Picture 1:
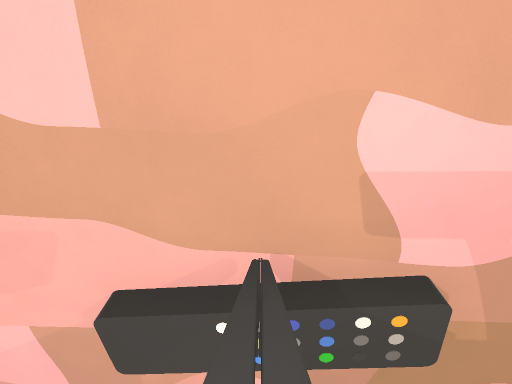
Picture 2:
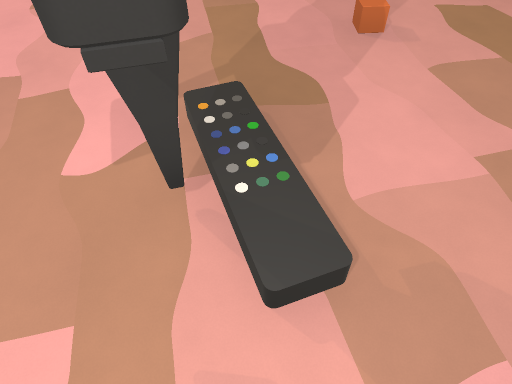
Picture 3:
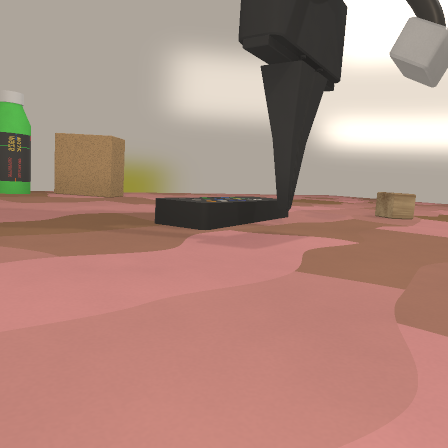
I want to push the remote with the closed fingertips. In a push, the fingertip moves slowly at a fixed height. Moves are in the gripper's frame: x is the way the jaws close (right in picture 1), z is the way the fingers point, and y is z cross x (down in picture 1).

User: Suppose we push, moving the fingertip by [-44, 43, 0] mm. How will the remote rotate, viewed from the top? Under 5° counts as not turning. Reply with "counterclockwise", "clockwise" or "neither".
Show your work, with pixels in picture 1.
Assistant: The push goes from [260, 265] to [171, 330].
In picture 1, it goes mostly left.
The center of mass is at [267, 327]. Projected to the push's height, it's at [267, 334].
The push's line passes above the center of mass.
Pushing left, above the center of mass, turns it counterclockwise.
Answer: counterclockwise
